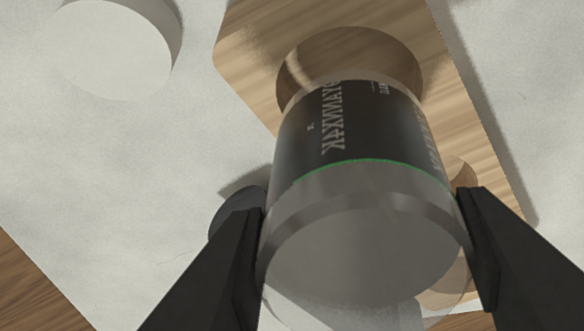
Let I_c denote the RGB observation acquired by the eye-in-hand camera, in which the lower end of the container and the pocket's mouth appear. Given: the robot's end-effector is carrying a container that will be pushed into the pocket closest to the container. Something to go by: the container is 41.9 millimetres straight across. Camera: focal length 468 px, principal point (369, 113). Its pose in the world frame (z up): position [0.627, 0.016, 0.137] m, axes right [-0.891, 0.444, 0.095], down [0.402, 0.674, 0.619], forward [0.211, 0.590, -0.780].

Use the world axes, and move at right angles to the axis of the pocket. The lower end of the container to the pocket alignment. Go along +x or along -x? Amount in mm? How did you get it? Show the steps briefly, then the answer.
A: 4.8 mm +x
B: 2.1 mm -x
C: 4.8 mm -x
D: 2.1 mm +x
Move right ≈ 0.3 mm, along [-0.92, 0.39, 0.00]
Move farther from the camera ≈ -4.8 mm, along [0.39, 0.92, 0.00]
x: 0.3 × -0.92 + -4.8 × 0.39 = -2.1 mm
Final answer: B

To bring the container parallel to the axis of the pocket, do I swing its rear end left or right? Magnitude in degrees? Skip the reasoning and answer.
0°

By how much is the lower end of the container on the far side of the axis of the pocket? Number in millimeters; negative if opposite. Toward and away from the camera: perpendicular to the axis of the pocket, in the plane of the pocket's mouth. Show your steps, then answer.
Leading end at (353, 133), pocket at (350, 92)
Gap along the axis ≈ 13.4 mm
Pushed straight in, it lands at (350, 104)
Its miss has a component of 12.5 px farther from the camera
Scale that way ≈ 2.64 px/mm
Offset = 12.5 / 2.64 = 4.7 mm
Final answer: 4.7

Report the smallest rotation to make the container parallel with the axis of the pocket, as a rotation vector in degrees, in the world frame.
[-8, 3, 0]

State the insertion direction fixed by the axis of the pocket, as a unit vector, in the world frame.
[0.00, 0.00, -1.00]

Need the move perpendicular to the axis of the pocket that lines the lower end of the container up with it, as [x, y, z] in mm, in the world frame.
[-2.2, -4.2, 0.0]

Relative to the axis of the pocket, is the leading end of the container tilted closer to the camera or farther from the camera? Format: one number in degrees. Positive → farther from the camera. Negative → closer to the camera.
8

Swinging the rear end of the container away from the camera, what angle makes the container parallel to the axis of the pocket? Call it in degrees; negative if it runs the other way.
8

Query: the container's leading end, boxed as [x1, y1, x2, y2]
[286, 73, 418, 185]

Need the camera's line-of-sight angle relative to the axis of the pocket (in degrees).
36°

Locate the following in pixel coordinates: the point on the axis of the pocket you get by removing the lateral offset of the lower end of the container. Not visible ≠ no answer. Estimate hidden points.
(353, 120)

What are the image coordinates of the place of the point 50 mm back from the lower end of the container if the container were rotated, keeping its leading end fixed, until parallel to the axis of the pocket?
(370, 295)
